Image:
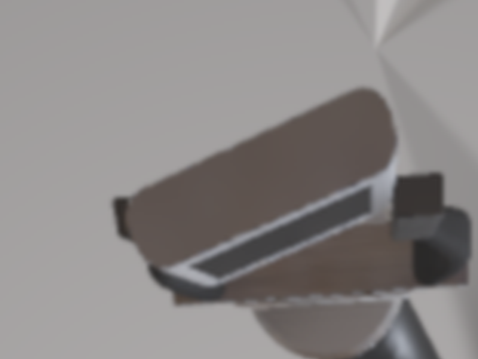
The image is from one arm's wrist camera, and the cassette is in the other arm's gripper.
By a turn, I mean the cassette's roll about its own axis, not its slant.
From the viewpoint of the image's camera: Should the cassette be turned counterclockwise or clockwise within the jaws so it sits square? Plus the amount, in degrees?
clockwise, 17°

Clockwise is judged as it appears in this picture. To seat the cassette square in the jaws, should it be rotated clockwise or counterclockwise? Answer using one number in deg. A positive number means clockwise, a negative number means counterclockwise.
17

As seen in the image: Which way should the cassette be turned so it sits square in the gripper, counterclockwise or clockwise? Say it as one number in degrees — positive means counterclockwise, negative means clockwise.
-17

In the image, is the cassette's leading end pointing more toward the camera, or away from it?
toward

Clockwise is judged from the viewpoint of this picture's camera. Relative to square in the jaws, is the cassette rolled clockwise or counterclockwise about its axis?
counterclockwise
